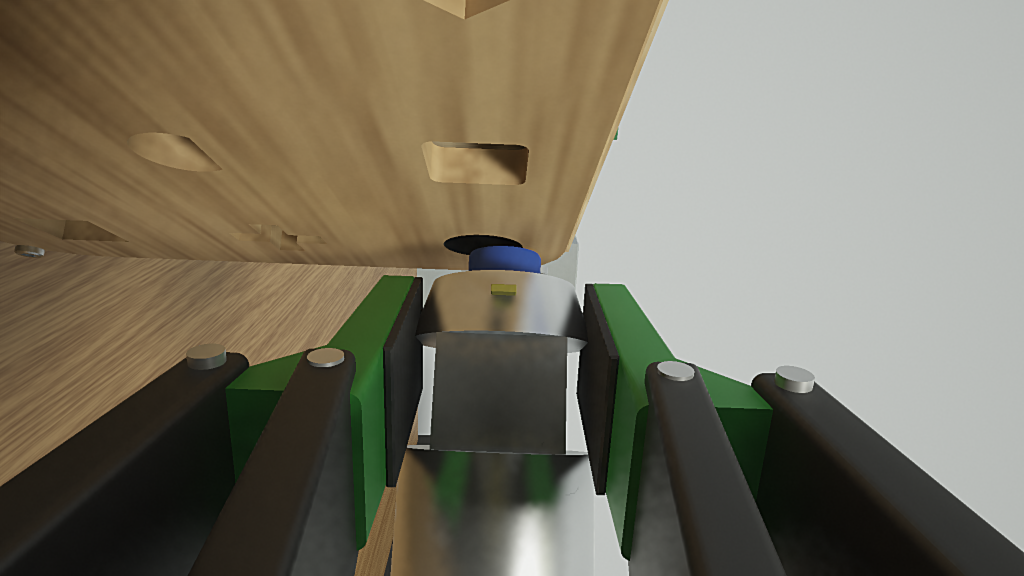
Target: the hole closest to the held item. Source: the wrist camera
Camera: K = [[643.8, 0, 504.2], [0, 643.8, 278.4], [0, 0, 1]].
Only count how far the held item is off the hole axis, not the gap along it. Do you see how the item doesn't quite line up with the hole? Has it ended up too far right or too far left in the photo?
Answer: It's ended up too far right.

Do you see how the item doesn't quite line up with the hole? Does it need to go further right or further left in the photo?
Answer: It needs to go further left.

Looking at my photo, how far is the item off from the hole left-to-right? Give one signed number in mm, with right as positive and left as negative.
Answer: +4.4 mm

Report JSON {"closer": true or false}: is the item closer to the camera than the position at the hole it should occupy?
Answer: {"closer": true}
